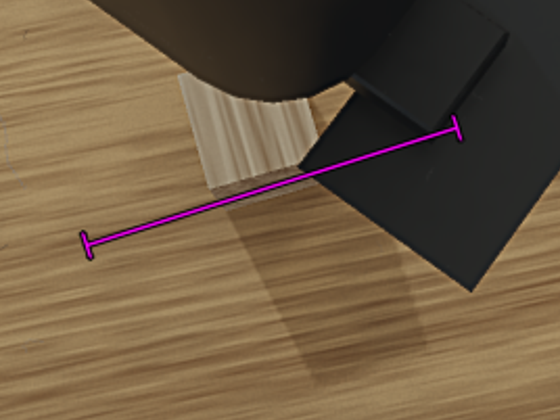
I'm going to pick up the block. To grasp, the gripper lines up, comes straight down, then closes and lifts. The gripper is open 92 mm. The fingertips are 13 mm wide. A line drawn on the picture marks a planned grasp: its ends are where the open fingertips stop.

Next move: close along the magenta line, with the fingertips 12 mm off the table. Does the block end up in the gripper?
Yes.
